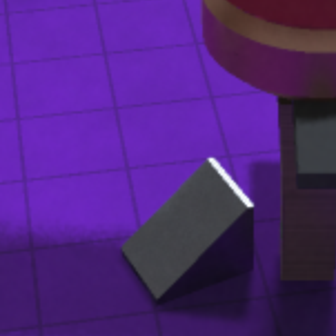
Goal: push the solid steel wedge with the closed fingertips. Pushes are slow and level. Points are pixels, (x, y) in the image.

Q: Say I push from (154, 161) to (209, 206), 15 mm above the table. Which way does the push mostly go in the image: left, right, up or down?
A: right

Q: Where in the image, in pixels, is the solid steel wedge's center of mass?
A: (198, 235)

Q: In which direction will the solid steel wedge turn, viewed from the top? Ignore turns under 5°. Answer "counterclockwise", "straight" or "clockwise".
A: clockwise
